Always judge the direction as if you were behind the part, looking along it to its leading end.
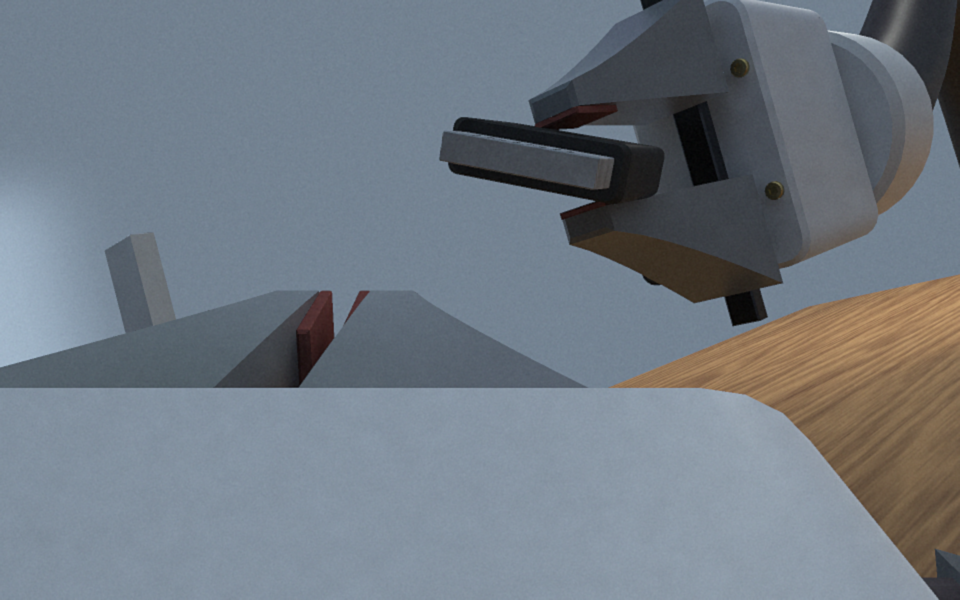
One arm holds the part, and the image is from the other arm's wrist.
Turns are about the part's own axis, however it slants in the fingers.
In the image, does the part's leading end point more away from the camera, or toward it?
toward
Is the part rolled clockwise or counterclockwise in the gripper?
counterclockwise
